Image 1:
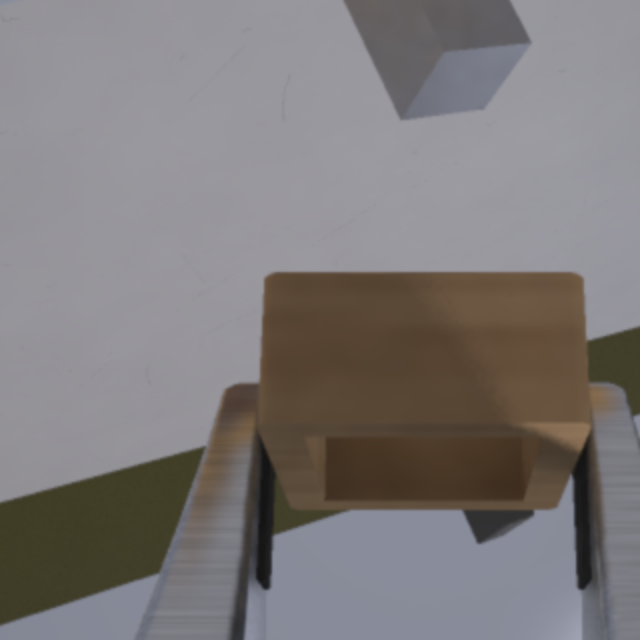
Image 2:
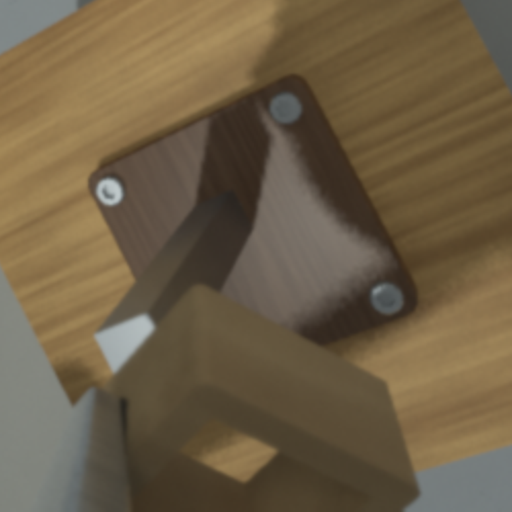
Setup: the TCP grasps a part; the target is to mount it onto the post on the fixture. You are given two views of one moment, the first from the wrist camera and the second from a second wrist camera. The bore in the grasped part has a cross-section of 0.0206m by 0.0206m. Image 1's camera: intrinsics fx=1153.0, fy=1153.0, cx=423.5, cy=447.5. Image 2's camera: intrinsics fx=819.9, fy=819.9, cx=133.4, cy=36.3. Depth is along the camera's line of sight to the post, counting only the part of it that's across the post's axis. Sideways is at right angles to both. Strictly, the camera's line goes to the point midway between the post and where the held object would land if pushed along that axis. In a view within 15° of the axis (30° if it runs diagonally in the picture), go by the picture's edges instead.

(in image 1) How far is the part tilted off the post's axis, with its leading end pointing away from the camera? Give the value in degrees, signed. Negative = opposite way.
+11

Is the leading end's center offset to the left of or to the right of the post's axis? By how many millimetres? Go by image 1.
Left, 13.7 mm

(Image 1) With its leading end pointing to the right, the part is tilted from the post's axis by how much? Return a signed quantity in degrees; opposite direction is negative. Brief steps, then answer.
Leading end at [423, 335]
10 mm back along its center line: [423, 431]
If it were straight, that would be at [465, 425]
The difference has a component of 38.8 px to the left
At about 10.35 px/mm, that's 38.8 / 10.35 = 3.7 mm
Its back end leans asin(3.7 / 10) = 22° that way, so its leading end points to the right
Final answer: +22

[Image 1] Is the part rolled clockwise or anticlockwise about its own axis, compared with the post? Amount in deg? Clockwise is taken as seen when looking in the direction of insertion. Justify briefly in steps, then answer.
Across its leading end, its midline runs from [281, 335] to [566, 335]
Matched to the post, that would run from [287, 310] to [547, 358]
So it's rolled about 25° anticlockwise
Final answer: Anticlockwise, 25°

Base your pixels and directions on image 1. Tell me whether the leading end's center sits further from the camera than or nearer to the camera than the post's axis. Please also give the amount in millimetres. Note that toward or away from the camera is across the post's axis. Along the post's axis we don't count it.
Further, 11.3 mm

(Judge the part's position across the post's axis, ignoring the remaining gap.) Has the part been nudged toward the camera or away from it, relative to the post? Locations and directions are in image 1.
Away from it

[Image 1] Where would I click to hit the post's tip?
[465, 82]

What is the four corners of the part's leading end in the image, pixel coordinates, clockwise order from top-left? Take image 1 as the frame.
[262, 270], [585, 270], [551, 387], [296, 387]

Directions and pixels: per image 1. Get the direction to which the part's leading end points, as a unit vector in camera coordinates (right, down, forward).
[0.00, -0.95, 0.31]

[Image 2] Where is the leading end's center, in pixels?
[226, 403]

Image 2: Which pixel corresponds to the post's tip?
[135, 353]

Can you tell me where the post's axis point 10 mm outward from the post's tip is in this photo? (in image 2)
[112, 388]

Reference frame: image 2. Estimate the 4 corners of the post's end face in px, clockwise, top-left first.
[93, 334], [147, 313], [177, 372], [123, 392]

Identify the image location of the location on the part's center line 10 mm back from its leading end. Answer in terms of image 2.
[232, 479]

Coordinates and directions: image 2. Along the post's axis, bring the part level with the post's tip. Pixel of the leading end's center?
[250, 340]

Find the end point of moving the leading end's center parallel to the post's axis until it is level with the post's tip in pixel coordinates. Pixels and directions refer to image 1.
[359, 194]
